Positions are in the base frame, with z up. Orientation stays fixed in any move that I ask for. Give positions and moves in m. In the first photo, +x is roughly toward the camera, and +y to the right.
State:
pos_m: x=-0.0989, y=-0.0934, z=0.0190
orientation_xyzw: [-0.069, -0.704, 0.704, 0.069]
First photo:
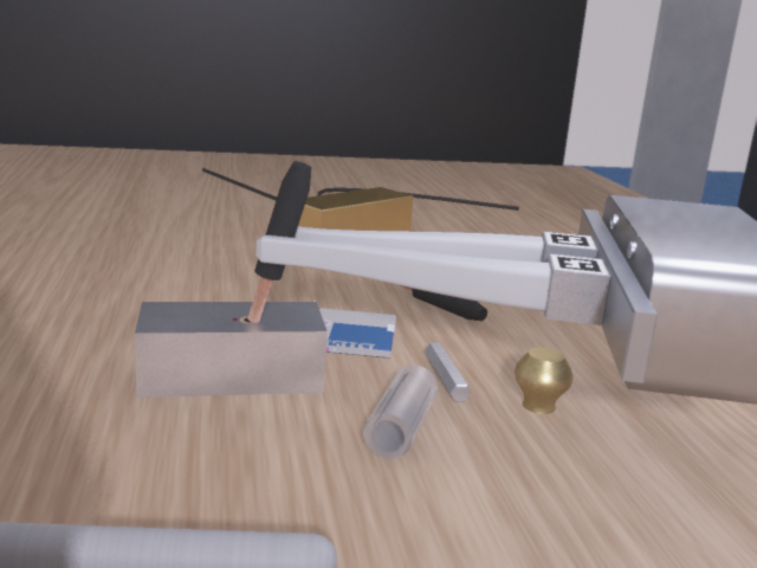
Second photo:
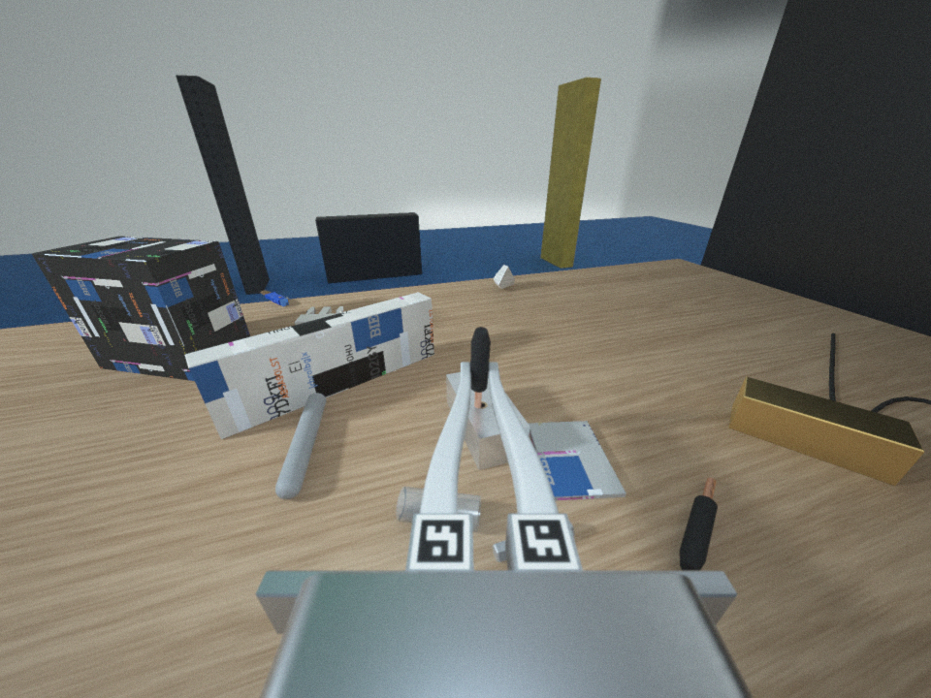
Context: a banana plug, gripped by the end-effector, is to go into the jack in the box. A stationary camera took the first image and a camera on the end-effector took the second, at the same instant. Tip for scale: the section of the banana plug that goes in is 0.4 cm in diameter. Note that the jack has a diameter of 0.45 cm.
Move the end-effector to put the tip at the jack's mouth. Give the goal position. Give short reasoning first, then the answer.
Now at x=-0.0989, y=-0.0934, z=0.0190
Move by x=-0.0026, y=-0.0013, z=-0.0007
x: -0.0989 - 0.0026 = -0.1015
y: -0.0934 - 0.0013 = -0.0947
z: 0.0190 - 0.0007 = 0.0183
Final answer: x=-0.1015, y=-0.0947, z=0.0183

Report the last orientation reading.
[-0.069, -0.704, 0.704, 0.069]
